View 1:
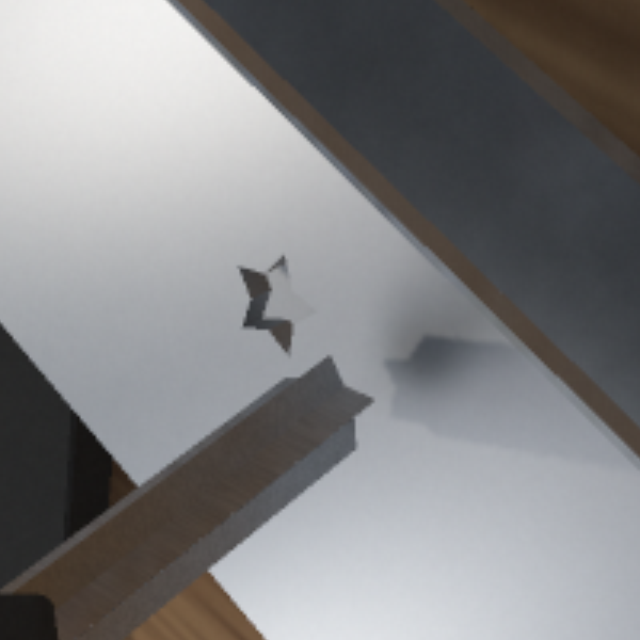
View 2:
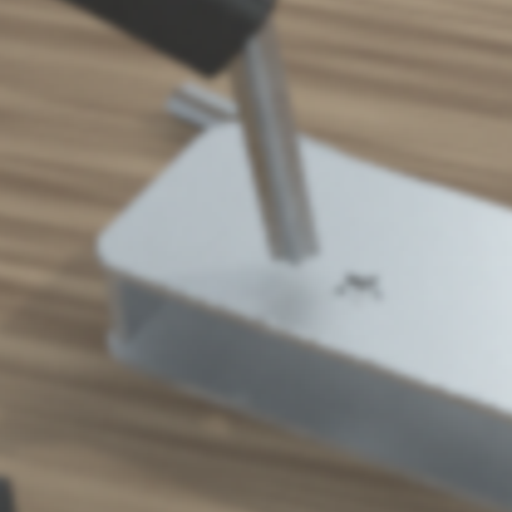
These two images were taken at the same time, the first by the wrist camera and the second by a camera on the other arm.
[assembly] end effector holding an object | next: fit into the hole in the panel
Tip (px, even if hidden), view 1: (332, 400)
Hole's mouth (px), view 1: (273, 303)
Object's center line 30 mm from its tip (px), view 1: (105, 577)
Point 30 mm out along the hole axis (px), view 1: (14, 429)
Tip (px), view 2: (296, 255)
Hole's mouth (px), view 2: (359, 288)
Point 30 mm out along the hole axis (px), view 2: (361, 151)
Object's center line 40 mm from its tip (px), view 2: (254, 59)
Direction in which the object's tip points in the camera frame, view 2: [0.09, 0.75, 0.66]
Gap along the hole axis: 4.2 mm
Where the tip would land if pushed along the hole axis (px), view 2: (296, 273)
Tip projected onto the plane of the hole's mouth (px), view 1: (366, 382)
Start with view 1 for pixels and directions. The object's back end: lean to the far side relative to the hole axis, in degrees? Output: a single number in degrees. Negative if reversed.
-6
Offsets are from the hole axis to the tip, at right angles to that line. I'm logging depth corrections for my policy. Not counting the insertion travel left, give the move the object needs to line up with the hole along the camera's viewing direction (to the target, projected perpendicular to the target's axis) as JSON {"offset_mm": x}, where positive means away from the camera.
{"offset_mm": 6.1}
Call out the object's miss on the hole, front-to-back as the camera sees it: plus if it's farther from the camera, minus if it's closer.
-6.1 mm
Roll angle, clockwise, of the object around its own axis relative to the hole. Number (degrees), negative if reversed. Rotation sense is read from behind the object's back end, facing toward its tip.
-13
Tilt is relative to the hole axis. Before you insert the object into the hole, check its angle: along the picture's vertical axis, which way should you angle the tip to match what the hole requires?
Down
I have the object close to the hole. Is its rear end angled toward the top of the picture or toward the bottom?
Bottom
